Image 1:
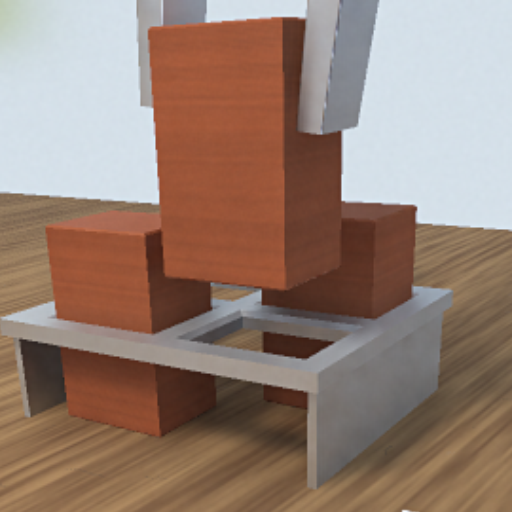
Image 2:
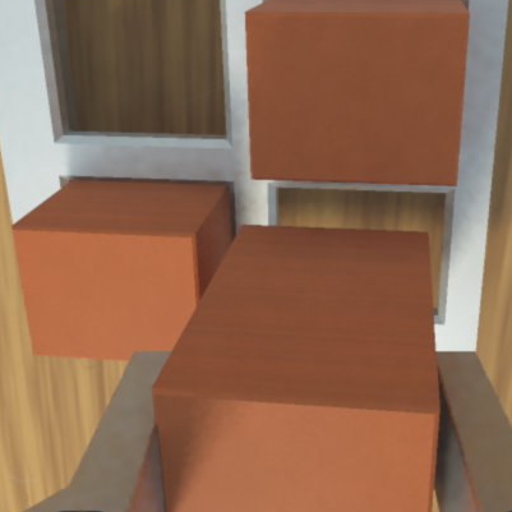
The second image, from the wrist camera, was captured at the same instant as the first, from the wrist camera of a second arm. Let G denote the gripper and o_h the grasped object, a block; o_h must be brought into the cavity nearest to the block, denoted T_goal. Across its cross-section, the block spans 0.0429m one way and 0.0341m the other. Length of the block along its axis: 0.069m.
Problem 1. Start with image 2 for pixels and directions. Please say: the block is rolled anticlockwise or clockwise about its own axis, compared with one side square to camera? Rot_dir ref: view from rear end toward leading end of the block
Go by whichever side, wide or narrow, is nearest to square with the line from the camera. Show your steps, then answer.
Across its leading end, its midline runs from (248, 288) to (421, 297)
Square to the camera, that would run from (249, 275) to (419, 310)
So it's rolled about 10° anticlockwise
Answer: Anticlockwise
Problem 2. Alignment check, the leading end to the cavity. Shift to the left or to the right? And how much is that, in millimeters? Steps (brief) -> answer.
Leading end at (333, 292), cavity at (358, 255)
Gap along the axis ≈ 18.8 mm
Pushed straight in, it lands at (340, 260)
Its miss has a component of 16.7 px to the left
Scale that way ≈ 3.83 px/mm
Offset = 16.7 / 3.83 = 4.4 mm
Answer: Right, 4.4 mm
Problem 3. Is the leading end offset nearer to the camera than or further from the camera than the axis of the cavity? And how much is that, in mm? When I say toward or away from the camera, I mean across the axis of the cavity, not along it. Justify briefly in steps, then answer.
Image 2: leading end at (333, 292), cavity at (358, 255)
Image 1: leading end at (253, 272), cavity at (269, 332)
Let g be the gap along the axis, d the offset away from image 2's camera, and s the offset to the right in image 2
s ≈ -4.4 mm
In image 2 it looks 9.8 mm out along the axis: 0.41 g + 0.91 d + 0.03 s = 9.8
In image 1 it looks 18.3 mm out along the axis: 0.96 g - 0.22 d - 0.18 s = 18.3
Solving: g = 18.8 mm, d = 2.4 mm
Answer: Further, 2.4 mm
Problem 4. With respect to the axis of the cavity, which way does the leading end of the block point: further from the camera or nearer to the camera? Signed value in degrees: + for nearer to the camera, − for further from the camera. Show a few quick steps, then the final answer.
If it were straight, the block would be seen about 27° from end-on
It's seen about 27° from end-on
Its rear end leans 27 - 27 = 0°
Answer: 0
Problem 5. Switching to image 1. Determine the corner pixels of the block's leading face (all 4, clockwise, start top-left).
(168, 277), (226, 257), (337, 268), (284, 291)
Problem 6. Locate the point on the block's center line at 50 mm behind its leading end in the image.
(248, 98)
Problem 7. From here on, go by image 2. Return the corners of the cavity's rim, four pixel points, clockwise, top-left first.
(274, 189), (447, 195), (438, 318), (277, 309)
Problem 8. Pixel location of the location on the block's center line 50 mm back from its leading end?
(308, 418)
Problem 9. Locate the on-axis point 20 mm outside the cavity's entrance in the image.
(353, 289)
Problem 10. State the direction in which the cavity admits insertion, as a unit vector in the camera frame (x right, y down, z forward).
[0.13, -0.38, 0.91]
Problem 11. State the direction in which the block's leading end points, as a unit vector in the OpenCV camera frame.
[0.13, -0.38, 0.91]
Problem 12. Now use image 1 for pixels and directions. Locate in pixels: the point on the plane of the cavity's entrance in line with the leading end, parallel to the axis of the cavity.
(254, 331)
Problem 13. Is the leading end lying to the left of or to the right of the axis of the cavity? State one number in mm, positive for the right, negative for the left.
-4.9
